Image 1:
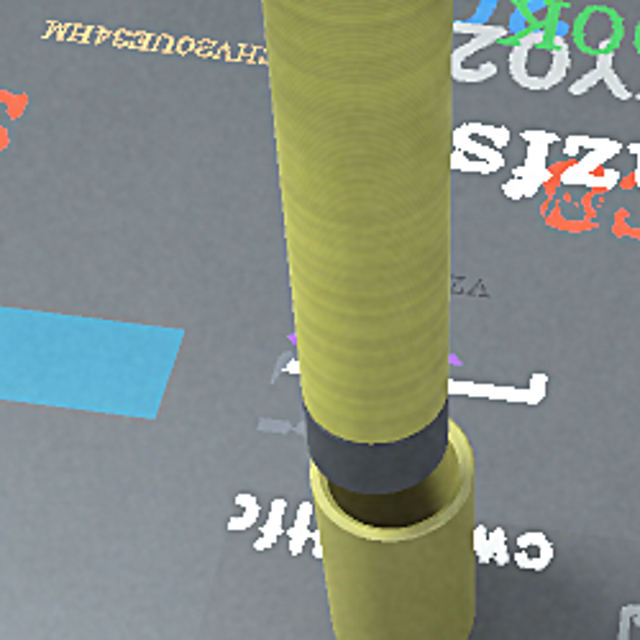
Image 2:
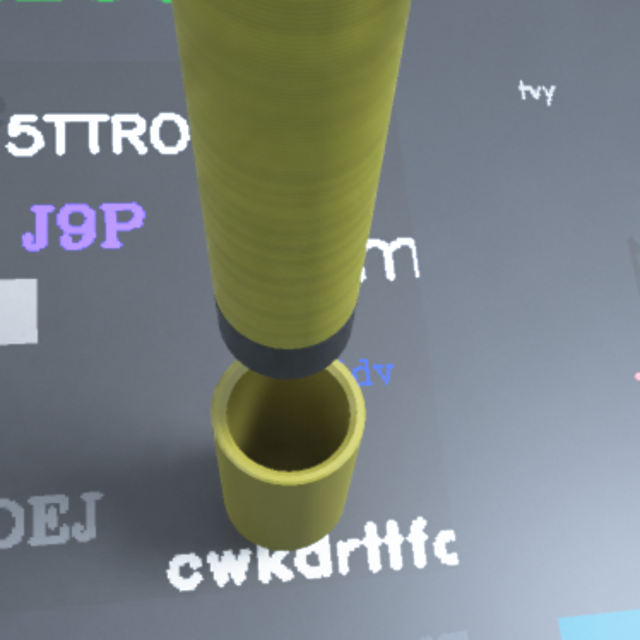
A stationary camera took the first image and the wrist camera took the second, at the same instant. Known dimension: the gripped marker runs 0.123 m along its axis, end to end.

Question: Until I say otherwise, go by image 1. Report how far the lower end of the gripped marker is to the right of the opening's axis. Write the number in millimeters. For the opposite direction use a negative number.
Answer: -1.7
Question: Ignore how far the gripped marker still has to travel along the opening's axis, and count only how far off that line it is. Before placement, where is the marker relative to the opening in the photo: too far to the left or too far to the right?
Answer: It's too far to the left.
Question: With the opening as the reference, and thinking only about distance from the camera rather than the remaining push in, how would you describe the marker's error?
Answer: Closer to the camera than the target
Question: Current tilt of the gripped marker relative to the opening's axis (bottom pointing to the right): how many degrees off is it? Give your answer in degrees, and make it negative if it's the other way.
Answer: -1
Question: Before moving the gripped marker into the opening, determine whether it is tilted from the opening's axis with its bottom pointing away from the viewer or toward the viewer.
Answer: toward
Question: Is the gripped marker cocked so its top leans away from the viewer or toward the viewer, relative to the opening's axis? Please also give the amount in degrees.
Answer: 3° away
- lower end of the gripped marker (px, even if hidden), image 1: (378, 439)
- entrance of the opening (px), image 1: (392, 466)
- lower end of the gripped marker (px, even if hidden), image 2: (286, 319)
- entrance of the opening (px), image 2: (289, 411)
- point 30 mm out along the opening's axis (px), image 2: (292, 327)
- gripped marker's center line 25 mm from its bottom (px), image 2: (287, 234)
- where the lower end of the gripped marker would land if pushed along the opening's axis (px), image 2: (284, 370)
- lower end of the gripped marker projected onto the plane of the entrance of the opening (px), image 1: (384, 508)
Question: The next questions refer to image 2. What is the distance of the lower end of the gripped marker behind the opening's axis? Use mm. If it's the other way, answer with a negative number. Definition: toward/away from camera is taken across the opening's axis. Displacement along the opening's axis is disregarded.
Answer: 6.9
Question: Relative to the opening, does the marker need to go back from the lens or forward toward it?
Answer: Forward toward the lens, 6.9 mm.
